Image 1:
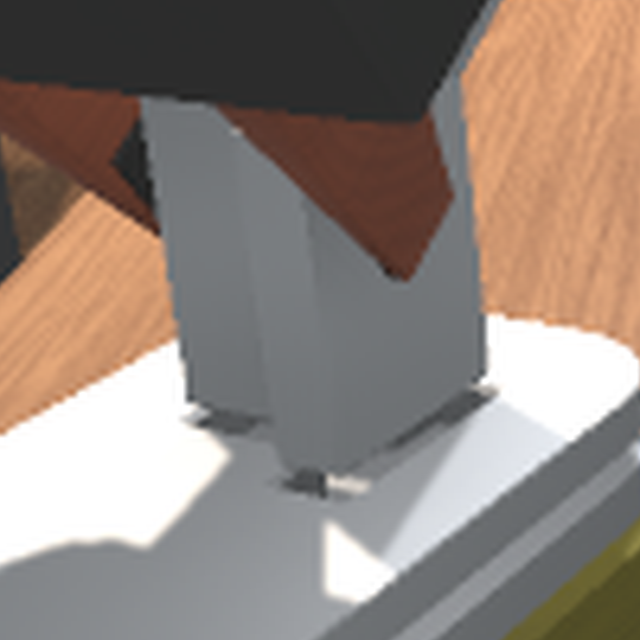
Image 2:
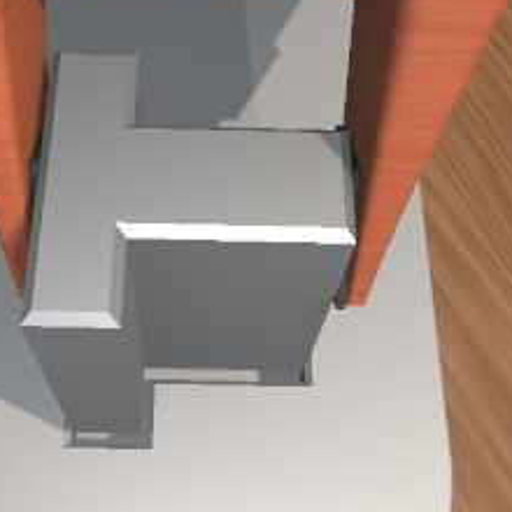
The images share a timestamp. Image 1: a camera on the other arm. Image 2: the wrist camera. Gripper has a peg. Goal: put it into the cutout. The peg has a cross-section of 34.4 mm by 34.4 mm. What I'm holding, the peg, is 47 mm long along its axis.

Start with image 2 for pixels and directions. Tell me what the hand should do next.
It's lined up and straight, so push it straight in.
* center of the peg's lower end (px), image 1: (318, 409)
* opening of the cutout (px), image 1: (319, 419)
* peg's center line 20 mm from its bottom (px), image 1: (299, 274)
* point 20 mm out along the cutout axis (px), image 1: (301, 284)
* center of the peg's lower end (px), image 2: (192, 327)
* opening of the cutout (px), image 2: (192, 330)
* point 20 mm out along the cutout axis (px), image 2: (193, 279)
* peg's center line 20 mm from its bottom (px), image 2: (193, 275)
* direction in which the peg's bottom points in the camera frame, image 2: [-0.03, 0.45, 0.89]
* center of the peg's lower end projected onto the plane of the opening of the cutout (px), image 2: (192, 330)
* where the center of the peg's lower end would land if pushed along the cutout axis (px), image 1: (319, 419)
